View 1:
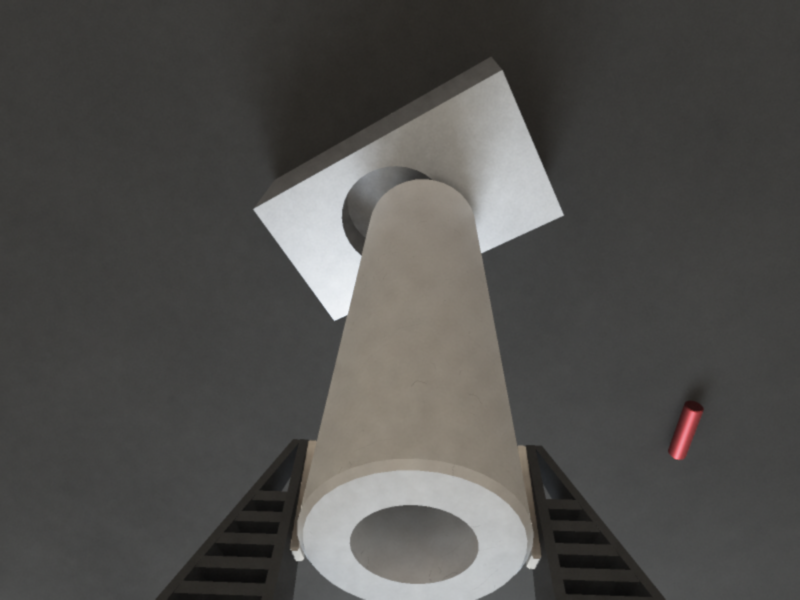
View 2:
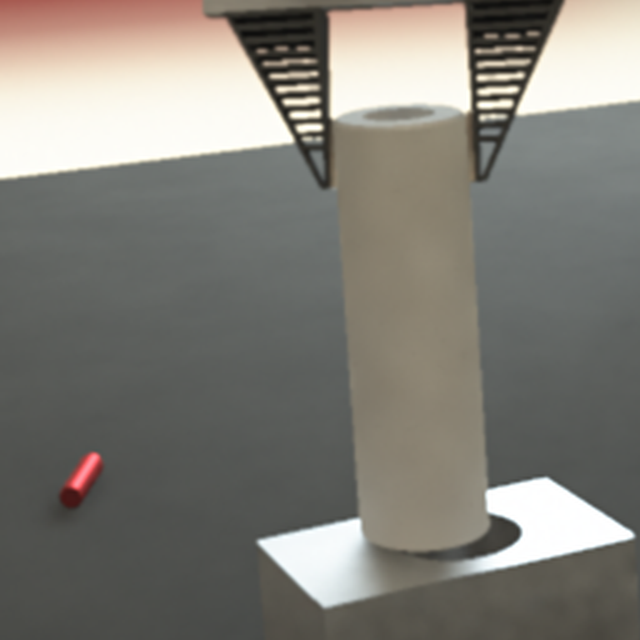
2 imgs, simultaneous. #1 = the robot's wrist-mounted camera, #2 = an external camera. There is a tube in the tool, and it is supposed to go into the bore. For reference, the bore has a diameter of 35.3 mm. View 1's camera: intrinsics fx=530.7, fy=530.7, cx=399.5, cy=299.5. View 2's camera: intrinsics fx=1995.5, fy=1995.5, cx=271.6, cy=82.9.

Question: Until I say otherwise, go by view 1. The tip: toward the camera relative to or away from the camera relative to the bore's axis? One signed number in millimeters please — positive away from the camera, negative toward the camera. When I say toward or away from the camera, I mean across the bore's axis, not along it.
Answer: 2.6
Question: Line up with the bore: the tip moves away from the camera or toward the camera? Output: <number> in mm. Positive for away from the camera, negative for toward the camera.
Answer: -2.6
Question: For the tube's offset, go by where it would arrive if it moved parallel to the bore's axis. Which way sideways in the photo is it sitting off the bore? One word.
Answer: right
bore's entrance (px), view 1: [396, 220]
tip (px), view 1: [422, 230]
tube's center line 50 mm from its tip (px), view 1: [420, 315]
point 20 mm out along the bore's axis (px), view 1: [392, 247]
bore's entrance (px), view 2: [456, 534]
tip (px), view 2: [424, 525]
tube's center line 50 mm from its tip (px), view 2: [413, 343]
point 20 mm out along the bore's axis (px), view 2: [451, 461]
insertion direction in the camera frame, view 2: [0.08, 0.98, 0.15]
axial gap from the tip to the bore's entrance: 1.4 mm
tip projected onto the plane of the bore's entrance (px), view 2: [425, 530]
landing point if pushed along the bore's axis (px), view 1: [422, 229]
